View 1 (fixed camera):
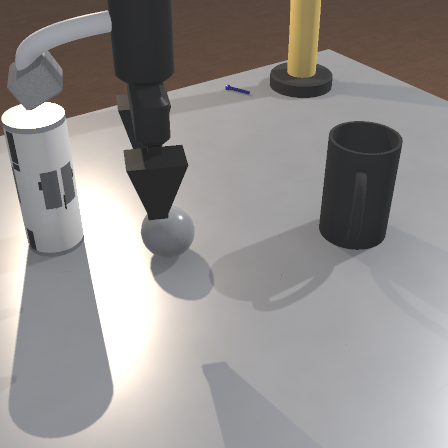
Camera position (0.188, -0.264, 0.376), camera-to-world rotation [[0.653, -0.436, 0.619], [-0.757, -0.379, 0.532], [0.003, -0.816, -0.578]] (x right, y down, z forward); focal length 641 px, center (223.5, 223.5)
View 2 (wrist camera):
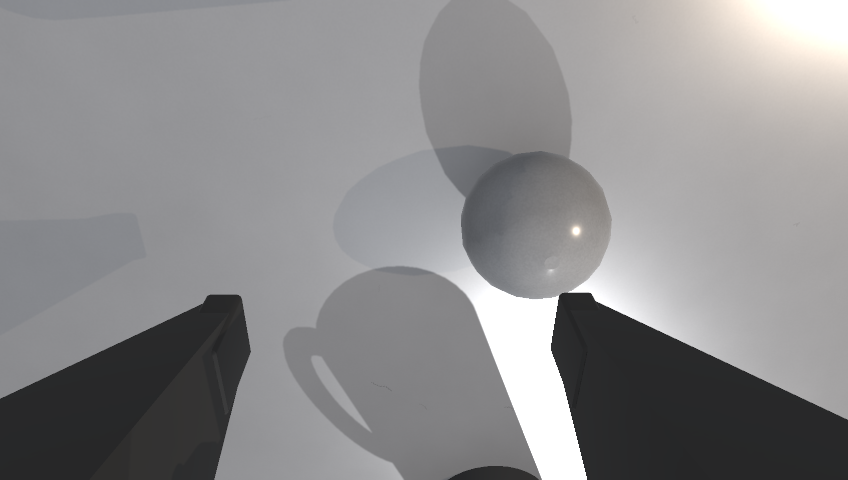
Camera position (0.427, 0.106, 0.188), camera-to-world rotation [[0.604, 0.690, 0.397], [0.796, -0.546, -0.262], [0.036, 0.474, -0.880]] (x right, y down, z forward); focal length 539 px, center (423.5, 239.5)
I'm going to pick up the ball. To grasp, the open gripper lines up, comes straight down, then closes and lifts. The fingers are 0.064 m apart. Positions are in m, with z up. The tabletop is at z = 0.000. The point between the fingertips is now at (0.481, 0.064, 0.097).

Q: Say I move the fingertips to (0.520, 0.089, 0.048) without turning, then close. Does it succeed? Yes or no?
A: No
